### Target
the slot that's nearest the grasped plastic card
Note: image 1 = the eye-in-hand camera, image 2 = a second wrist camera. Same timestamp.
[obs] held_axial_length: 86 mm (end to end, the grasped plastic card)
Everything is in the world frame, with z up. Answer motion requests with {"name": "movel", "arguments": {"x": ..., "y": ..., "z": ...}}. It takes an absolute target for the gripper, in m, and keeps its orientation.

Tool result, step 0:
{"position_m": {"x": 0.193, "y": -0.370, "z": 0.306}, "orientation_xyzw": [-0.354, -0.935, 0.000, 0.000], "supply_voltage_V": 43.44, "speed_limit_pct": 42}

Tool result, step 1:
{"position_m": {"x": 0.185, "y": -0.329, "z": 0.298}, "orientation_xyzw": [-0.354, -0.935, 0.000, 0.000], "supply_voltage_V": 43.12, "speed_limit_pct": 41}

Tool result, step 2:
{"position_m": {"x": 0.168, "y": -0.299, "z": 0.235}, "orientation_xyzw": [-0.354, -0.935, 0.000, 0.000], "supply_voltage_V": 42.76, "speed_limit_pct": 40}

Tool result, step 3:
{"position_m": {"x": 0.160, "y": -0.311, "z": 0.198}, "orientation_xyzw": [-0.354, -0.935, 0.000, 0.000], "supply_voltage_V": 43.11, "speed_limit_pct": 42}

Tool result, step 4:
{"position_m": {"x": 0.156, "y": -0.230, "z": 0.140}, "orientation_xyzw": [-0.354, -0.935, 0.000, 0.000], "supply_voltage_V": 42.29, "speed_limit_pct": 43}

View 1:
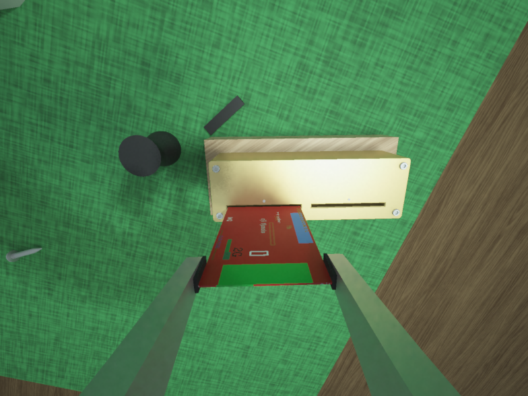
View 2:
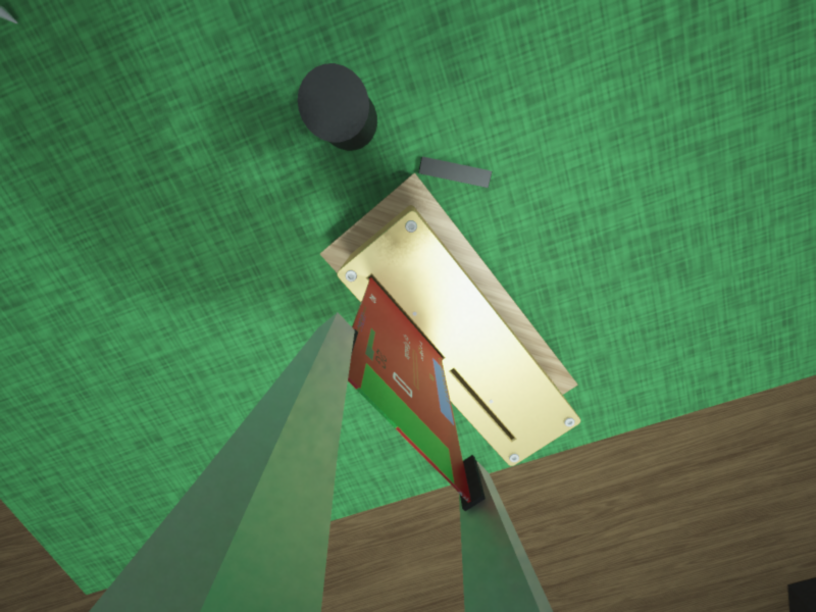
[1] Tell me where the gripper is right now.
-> {"x": 0.156, "y": -0.230, "z": 0.140}
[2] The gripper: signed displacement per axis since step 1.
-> {"x": -0.029, "y": 0.099, "z": -0.158}
